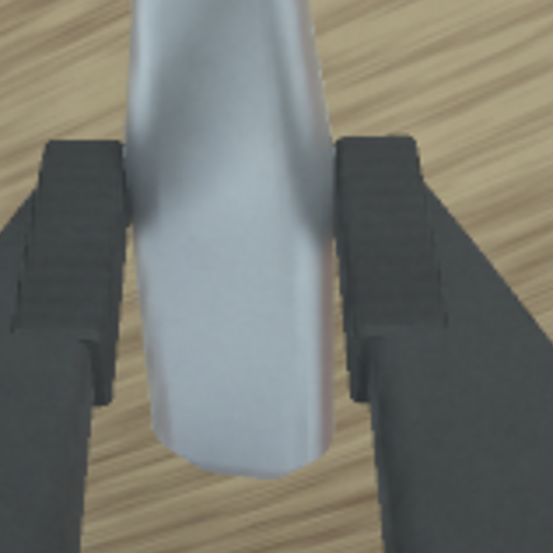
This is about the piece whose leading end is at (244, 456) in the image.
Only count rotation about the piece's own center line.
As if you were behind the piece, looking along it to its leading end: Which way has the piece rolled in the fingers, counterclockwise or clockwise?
clockwise

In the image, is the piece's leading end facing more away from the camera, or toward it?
away
